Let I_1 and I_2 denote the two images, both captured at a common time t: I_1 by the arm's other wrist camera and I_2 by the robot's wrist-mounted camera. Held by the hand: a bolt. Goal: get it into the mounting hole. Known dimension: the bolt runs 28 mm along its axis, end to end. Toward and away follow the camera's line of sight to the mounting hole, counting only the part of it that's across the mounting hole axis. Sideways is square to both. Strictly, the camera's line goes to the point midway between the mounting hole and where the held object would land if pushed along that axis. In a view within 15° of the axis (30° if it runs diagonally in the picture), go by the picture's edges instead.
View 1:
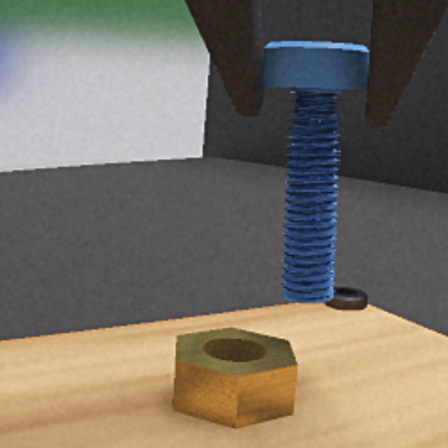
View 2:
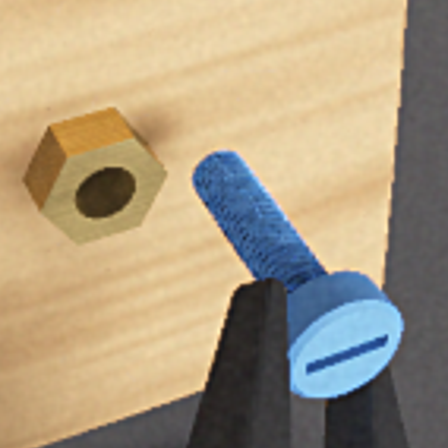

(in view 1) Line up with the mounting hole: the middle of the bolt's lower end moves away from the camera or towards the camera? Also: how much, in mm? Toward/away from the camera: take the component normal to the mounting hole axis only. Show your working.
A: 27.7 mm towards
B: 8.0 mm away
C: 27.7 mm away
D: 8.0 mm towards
View 1: tip at (307,296), mounting hole at (234,349)
View 2: tip at (217,172), mounting hole at (105,193)
Let g be the gap along the axis, d the offset away from view 1's camera, and s the offset to the right in view 1
s ≈ 7.3 mm
In view 1 it looks 6.4 mm out along the axis: 0.93 g + 0.36 d - 0.02 s = 6.4
In view 2 it looks 10.7 mm across the axis (right is positive): 0.84 d + 0.54 s = 10.7
Solving: g = 3.9 mm, d = 8.0 mm
=> D
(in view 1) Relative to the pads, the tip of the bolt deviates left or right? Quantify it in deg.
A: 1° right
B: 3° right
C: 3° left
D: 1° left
B
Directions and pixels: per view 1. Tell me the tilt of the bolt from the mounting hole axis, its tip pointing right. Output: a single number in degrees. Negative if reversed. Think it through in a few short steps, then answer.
Tip at (307,296)
20 mm back along its center line: (314,117)
If it were straight, that would be at (324,117)
The difference has a component of 10.1 px left
At about 9.32 px/mm, that's 10.1 / 9.32 = 1.1 mm
Its tail end leans asin(1.1 / 20) = 3° that way, so its tip points right
=> +3
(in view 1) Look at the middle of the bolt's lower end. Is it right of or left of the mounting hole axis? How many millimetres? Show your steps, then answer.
Tip at (307,296), mounting hole at (234,349)
Gap along the axis ≈ 4.0 mm
Pushed straight in, it lands at (304,330)
Its miss has a component of 67.3 px right
Scale that way ≈ 9.24 px/mm
Offset = 67.3 / 9.24 = 7.3 mm
=> Right, 7.3 mm
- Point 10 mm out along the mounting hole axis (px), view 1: (241,255)
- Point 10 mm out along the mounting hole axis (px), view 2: (144,255)
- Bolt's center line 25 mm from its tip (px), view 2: (332,333)
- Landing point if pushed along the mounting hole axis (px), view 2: (200,149)
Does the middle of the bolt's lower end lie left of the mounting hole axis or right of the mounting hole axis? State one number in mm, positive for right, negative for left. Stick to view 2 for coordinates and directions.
+10.6
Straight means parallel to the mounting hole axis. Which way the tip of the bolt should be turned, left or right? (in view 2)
It should be turned to the left.
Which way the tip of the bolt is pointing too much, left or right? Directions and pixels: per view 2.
It points too much to the right.
